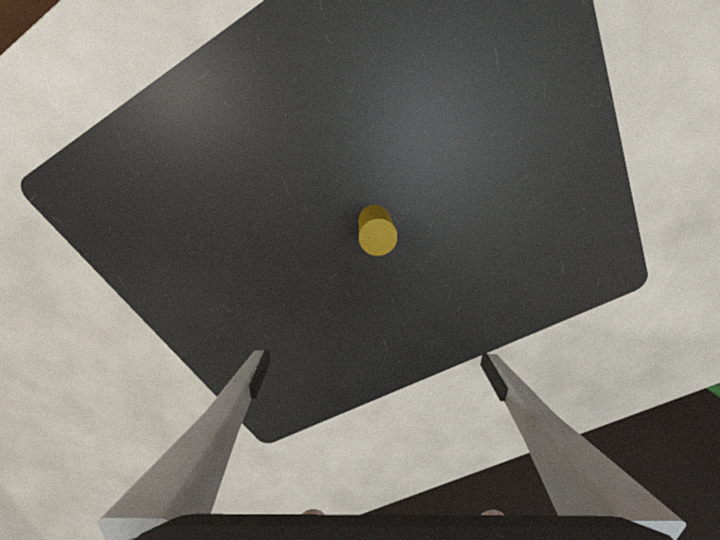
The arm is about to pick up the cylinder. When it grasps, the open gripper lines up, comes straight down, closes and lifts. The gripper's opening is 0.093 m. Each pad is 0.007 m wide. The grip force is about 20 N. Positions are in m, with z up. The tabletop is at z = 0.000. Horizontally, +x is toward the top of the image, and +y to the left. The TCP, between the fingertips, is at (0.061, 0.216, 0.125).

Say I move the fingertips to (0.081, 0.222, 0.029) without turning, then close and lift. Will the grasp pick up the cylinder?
No
